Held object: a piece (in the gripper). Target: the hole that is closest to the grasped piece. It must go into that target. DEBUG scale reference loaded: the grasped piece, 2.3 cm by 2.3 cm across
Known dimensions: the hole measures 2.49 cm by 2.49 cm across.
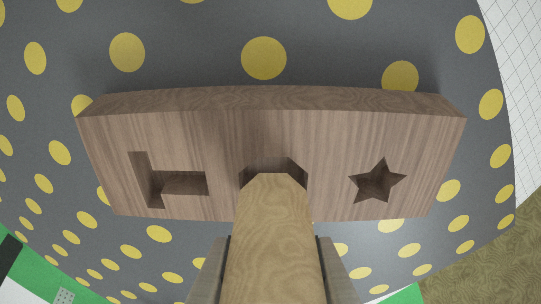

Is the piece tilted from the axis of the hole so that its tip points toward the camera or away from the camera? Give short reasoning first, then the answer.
If it were straight, the piece would be seen about 44° from end-on
It's seen about 33° from end-on
Its rear end leans 44 - 33 = 11° toward the camera, so its tip points away from the camera
Answer: away
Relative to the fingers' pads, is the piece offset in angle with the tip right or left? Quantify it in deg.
0 deg
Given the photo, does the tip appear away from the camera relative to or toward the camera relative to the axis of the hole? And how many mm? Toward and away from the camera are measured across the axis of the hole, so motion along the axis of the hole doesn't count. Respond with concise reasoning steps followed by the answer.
Tip at (273, 199), hole at (273, 184)
Gap along the axis ≈ 4.7 mm
Pushed straight in, it lands at (273, 191)
Its miss has a component of 6.3 px away from the camera
Scale that way ≈ 2.02 px/mm
Offset = 6.3 / 2.02 = 3.1 mm
Answer: away, 3.1 mm
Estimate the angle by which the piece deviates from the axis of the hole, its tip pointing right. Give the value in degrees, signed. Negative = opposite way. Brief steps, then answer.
Tip at (273, 199)
30 mm back along its center line: (273, 259)
If it were straight, that would be at (271, 271)
The difference has a component of 0.9 px right
At about 3.6 px/mm, that's 0.9 / 3.6 = 0.2 mm
Its rear end leans asin(0.2 / 30) = 0° that way
Answer: 0
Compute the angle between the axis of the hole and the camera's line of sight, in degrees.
41 deg
